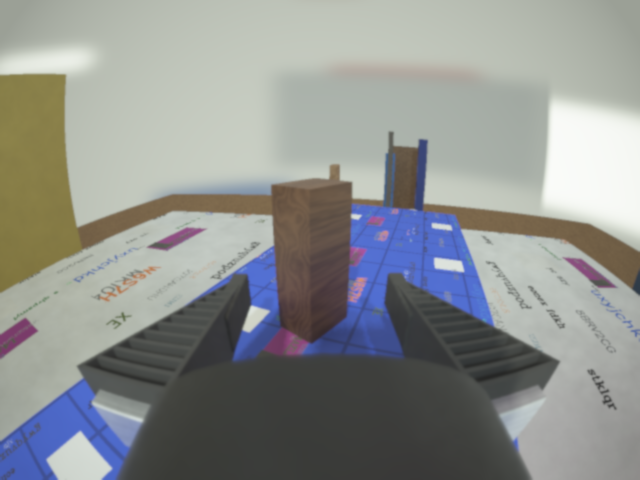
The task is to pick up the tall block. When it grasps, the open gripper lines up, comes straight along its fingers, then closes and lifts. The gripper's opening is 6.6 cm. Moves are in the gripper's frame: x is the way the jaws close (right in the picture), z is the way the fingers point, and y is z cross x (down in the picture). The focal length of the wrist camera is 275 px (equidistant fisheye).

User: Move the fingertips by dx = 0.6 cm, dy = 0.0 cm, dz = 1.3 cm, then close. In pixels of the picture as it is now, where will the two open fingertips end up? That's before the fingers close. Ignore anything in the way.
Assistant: (266, 277) and (390, 276)

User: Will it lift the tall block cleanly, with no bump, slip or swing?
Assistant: No.

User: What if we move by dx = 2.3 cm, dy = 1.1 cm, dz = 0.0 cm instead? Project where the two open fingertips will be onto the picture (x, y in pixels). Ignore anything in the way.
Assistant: (298, 309) and (425, 305)

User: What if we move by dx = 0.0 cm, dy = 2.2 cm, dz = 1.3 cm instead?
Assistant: (259, 312) and (376, 311)

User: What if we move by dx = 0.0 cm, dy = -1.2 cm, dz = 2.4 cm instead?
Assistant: (257, 248) and (377, 247)

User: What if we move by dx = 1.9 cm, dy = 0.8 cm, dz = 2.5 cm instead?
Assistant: (292, 280) and (404, 278)
